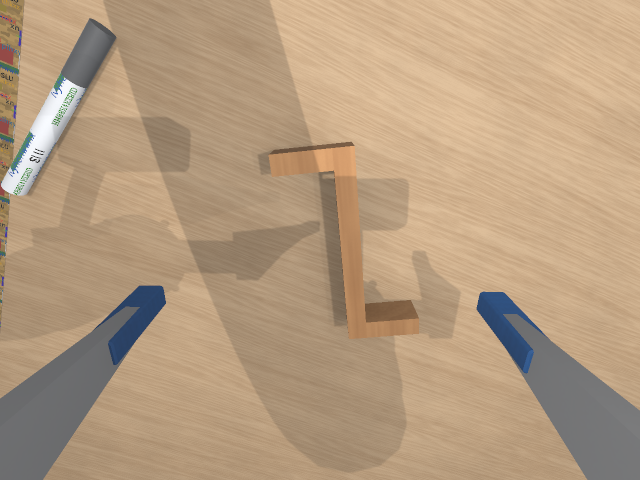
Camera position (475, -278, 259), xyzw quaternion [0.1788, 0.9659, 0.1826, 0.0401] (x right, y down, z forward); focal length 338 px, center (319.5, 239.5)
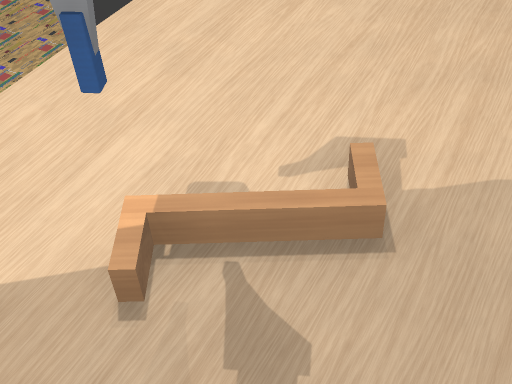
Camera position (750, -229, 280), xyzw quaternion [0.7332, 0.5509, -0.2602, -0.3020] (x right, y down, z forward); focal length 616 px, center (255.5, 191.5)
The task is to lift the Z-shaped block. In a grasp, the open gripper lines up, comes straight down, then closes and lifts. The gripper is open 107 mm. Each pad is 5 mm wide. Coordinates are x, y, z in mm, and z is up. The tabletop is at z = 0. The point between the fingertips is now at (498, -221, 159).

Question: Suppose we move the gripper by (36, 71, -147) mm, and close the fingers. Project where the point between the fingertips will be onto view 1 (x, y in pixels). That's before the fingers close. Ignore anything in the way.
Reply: (312, 287)

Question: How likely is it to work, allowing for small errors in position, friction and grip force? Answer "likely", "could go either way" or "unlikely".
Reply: likely
